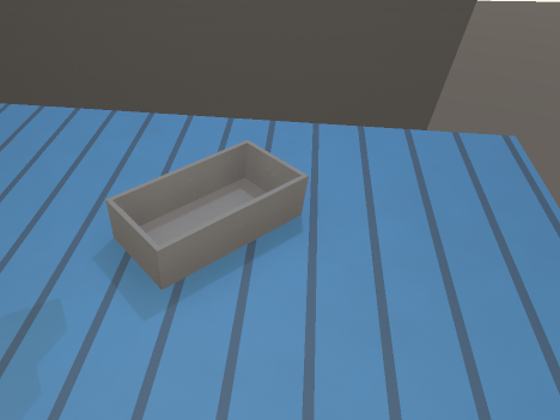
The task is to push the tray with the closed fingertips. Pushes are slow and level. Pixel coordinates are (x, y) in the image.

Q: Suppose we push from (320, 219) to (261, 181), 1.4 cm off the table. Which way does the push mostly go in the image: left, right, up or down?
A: left

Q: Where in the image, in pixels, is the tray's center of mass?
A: (208, 212)

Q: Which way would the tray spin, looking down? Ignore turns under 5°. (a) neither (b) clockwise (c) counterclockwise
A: c
